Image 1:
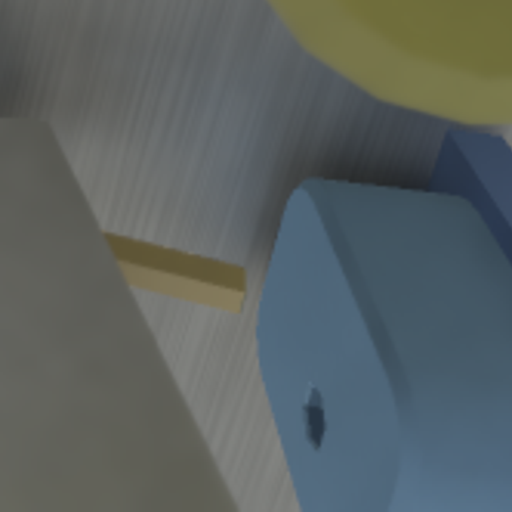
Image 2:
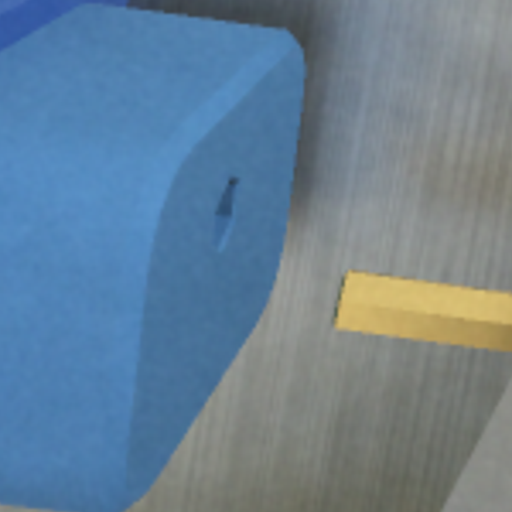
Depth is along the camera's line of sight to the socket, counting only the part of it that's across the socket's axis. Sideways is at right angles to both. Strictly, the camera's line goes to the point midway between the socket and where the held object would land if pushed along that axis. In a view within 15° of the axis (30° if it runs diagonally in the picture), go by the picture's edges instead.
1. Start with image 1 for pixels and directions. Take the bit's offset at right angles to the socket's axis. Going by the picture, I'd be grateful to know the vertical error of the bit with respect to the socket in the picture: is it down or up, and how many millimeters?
Up, 7.9 mm
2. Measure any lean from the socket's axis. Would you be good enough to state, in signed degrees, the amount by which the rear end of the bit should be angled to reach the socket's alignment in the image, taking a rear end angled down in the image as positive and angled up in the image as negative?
+7°
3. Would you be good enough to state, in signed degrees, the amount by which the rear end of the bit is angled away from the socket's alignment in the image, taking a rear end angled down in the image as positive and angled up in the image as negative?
-7°
